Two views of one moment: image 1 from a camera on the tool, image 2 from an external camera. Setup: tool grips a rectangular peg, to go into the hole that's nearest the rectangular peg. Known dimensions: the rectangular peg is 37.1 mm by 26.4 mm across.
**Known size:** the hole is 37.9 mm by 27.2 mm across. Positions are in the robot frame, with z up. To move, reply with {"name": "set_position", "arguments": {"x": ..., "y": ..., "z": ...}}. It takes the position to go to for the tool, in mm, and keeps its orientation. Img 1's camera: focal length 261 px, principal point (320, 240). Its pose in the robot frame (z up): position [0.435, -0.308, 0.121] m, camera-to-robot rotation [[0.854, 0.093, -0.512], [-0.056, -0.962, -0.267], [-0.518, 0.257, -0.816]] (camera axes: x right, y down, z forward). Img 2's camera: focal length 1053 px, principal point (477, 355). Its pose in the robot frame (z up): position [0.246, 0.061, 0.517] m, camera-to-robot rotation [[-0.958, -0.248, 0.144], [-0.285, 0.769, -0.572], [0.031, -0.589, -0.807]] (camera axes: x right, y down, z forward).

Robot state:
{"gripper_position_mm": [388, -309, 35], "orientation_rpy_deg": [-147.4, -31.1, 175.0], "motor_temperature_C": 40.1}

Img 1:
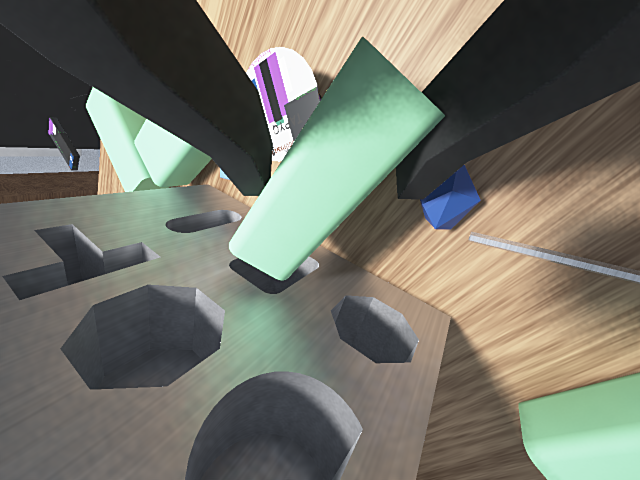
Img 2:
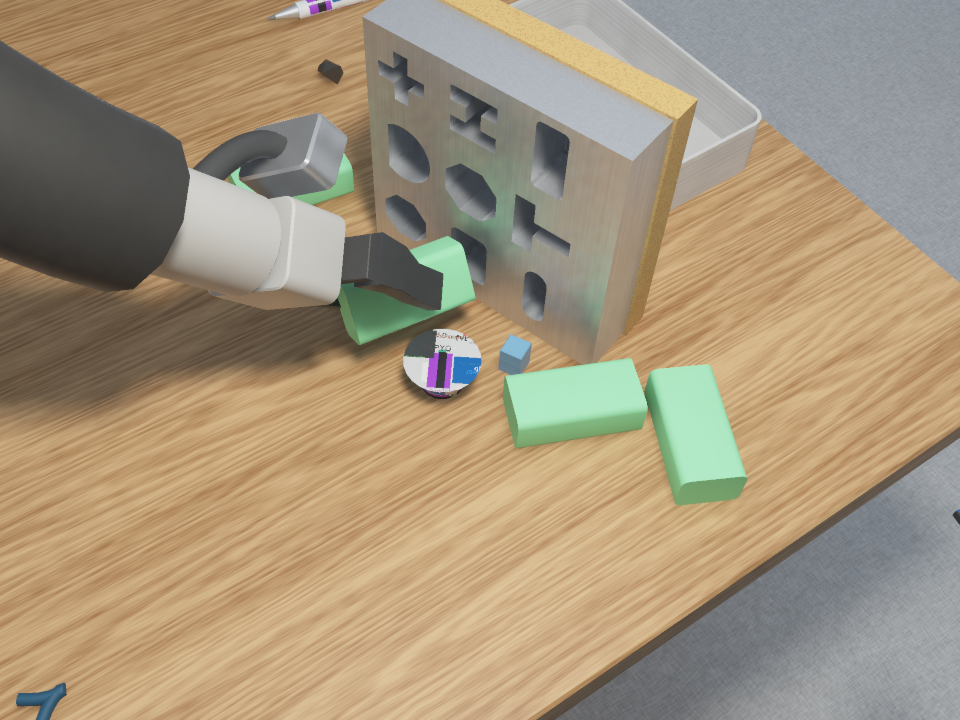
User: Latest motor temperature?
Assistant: 40.1 C
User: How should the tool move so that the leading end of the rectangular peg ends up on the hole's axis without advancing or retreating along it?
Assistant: {"name": "set_position", "arguments": {"x": 392, "y": -311, "z": 31}}
